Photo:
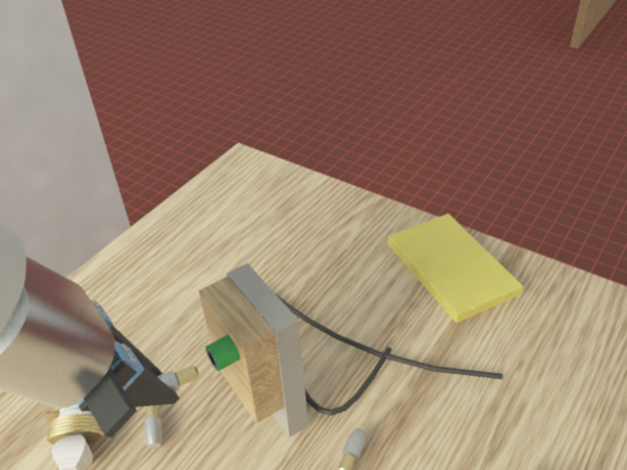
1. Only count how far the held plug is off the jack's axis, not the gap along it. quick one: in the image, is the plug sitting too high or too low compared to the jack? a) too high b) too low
b
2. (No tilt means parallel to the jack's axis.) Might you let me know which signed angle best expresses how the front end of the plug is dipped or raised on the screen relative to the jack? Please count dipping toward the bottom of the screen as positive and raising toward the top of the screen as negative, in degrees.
+6°
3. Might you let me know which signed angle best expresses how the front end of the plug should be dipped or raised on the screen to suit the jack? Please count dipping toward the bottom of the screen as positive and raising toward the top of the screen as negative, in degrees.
-6°
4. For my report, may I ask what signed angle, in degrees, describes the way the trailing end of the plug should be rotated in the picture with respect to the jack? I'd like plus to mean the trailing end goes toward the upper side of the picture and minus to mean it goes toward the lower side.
-6°
